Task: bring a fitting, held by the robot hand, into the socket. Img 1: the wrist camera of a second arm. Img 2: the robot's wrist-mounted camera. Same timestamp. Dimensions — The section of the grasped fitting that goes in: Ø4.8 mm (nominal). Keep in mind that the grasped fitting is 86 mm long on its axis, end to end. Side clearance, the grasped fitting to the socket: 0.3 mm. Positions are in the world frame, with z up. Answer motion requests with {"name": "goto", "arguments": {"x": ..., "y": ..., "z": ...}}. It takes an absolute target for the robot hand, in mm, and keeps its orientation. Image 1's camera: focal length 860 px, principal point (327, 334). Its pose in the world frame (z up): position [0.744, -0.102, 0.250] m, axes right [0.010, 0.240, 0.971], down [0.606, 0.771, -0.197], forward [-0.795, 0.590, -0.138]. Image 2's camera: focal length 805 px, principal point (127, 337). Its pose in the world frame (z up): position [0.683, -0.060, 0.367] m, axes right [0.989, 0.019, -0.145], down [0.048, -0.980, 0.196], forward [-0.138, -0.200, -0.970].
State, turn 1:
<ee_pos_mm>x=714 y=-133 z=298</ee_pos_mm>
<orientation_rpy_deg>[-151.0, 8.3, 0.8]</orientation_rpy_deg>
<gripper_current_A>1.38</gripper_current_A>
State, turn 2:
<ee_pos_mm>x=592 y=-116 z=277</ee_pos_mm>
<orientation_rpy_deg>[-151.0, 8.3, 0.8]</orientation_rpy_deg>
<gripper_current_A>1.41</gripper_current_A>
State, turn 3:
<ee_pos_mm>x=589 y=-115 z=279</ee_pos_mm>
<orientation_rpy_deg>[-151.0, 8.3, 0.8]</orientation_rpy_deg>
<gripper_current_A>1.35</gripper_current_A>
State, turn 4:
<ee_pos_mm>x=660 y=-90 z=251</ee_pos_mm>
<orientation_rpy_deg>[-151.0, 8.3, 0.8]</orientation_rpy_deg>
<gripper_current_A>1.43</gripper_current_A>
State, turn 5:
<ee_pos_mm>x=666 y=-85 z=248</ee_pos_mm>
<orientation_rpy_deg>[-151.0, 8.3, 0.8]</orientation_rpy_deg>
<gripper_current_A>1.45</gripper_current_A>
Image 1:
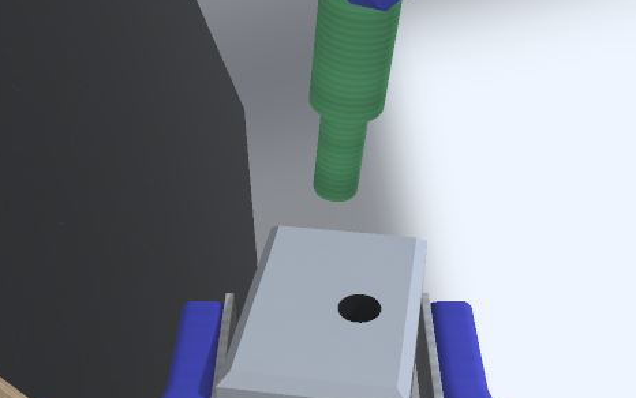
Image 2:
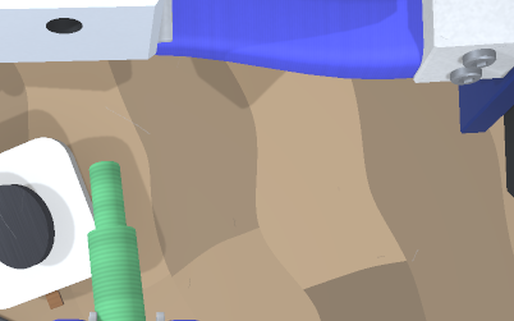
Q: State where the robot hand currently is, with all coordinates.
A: x=666 y=-85 z=248
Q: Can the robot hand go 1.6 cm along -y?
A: {"name": "goto", "arguments": {"x": 666, "y": -101, "z": 248}}
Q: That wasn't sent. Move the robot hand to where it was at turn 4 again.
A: {"name": "goto", "arguments": {"x": 660, "y": -90, "z": 251}}
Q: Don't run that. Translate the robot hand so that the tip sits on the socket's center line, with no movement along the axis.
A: {"name": "goto", "arguments": {"x": 661, "y": -85, "z": 251}}
